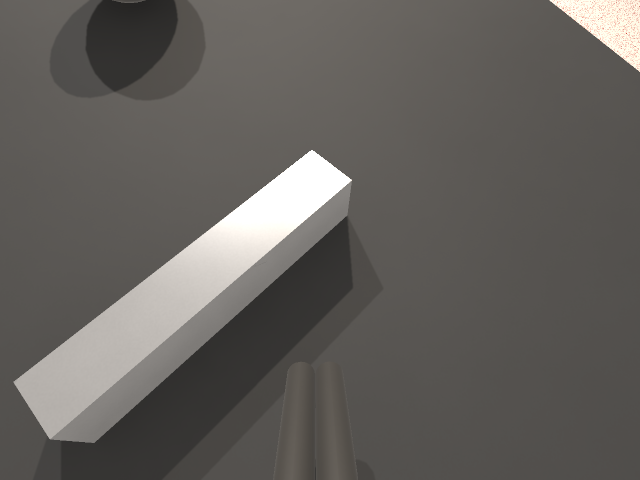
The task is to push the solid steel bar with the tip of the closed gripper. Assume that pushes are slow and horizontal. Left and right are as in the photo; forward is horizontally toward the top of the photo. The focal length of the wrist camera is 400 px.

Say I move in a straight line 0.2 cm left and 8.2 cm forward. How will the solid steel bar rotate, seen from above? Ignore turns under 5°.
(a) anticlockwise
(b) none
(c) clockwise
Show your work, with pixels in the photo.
The push goes from (315, 382) to (310, 173).
In the photo, it goes mostly up.
The center of mass is at (213, 281).
The push's line passes right of the center of mass.
Pushing up, right of the center of mass, turns it counterclockwise.
Answer: a

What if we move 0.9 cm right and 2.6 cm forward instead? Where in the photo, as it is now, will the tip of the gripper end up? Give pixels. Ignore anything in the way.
(341, 303)

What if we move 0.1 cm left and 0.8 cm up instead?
(310, 378)

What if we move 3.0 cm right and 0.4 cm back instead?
(413, 395)
